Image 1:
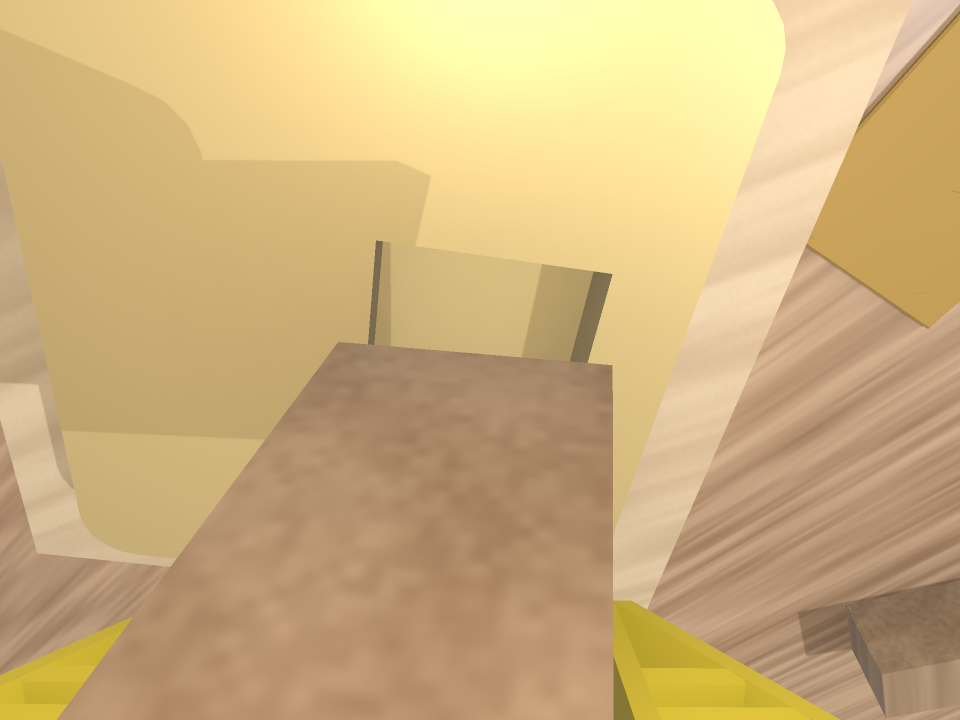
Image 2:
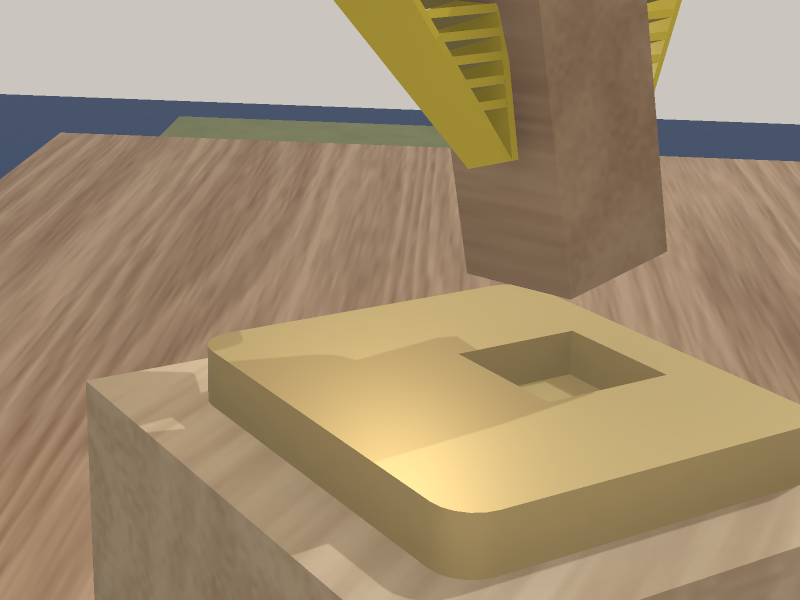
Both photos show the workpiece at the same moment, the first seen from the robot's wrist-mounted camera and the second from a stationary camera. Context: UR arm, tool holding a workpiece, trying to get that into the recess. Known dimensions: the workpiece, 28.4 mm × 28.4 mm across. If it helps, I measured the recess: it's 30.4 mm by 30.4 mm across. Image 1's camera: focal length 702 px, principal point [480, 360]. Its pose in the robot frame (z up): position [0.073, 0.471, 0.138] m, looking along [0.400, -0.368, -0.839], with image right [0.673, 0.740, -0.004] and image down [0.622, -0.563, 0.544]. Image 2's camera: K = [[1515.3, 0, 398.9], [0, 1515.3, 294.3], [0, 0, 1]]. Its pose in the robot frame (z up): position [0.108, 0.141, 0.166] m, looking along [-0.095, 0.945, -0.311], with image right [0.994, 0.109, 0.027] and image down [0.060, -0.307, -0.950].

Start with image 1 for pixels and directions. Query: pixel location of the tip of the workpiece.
[471, 464]
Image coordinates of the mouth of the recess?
[478, 357]
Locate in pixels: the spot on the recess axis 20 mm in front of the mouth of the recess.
[476, 451]
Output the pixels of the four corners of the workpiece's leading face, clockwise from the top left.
[338, 341], [612, 364], [589, 572], [359, 543]
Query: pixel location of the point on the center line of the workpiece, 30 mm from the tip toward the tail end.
[402, 705]
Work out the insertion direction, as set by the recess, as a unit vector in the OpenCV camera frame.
[0.00, -0.54, 0.84]
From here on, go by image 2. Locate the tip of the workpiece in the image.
[566, 262]
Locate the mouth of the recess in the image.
[561, 364]
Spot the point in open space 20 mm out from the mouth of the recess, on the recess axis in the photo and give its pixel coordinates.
[567, 271]
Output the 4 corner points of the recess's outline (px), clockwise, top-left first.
[458, 353], [572, 330], [666, 374], [548, 402]
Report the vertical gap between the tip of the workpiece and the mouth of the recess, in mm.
22 mm
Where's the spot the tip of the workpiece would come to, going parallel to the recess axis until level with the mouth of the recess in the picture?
[559, 365]
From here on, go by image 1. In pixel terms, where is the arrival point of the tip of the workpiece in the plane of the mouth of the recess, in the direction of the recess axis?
[473, 358]
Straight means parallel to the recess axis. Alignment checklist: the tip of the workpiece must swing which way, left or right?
left
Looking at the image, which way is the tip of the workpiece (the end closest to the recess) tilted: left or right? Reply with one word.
right
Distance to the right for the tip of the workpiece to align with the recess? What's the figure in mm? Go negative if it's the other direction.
+1
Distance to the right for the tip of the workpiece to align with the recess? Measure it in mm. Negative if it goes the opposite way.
+1
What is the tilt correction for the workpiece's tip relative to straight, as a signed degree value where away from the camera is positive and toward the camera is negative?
-4.0°
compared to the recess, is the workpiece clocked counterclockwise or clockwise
counterclockwise
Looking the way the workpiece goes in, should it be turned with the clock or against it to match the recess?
With it
